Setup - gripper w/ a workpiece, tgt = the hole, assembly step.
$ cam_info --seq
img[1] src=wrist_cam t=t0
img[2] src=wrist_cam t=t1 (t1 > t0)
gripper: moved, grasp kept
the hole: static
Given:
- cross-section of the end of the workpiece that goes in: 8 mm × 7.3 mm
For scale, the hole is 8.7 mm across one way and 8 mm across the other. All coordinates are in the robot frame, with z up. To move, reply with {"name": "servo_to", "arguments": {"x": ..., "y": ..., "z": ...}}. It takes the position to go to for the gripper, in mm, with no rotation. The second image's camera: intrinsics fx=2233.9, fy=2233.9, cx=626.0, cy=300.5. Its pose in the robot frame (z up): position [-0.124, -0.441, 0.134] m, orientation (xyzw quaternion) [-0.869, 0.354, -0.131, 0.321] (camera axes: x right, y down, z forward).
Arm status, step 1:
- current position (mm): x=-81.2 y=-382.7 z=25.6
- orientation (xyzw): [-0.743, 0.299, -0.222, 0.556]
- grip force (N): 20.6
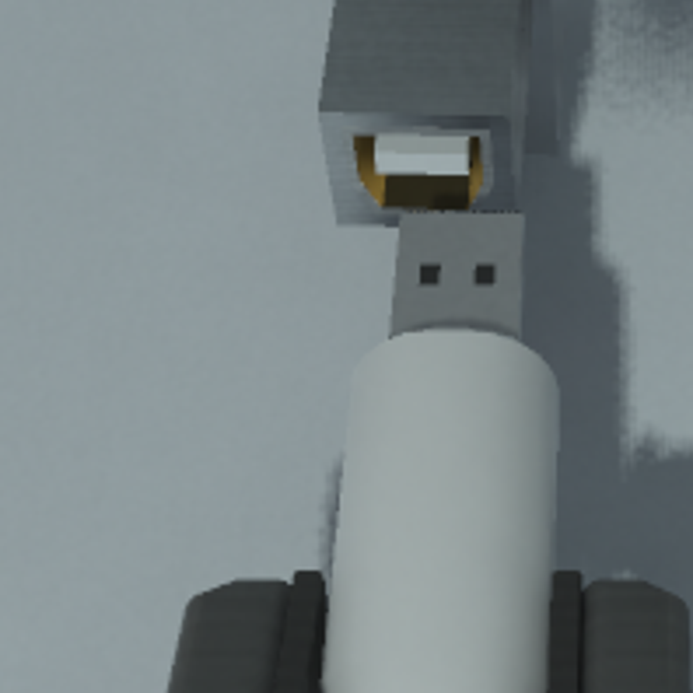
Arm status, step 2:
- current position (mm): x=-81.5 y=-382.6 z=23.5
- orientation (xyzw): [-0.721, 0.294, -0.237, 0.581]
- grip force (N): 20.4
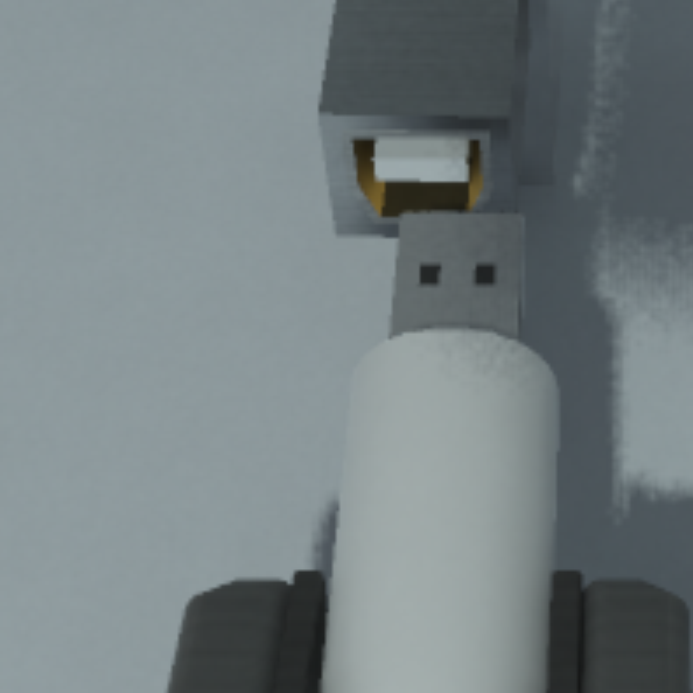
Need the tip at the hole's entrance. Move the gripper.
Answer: {"name": "servo_to", "arguments": {"x": -79.1, "y": -375.1, "z": 22.8}}
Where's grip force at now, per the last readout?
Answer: 20.4 N
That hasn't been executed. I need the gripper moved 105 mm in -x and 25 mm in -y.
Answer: {"name": "servo_to", "arguments": {"x": -186.5, "y": -407.6, "z": 23.5}}
